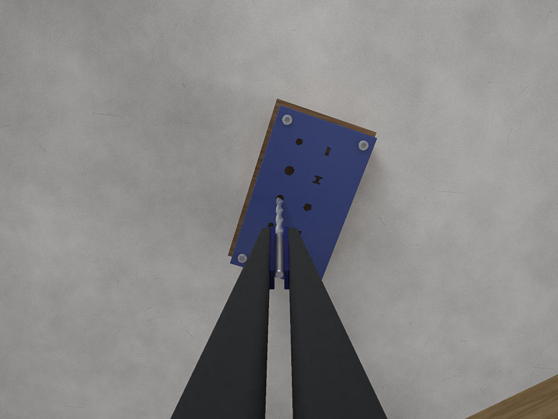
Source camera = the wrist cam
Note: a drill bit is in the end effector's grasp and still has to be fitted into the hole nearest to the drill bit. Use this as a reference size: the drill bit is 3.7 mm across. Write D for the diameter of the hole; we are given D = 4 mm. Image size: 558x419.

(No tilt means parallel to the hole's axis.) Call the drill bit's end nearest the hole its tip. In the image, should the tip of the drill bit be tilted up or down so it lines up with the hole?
down
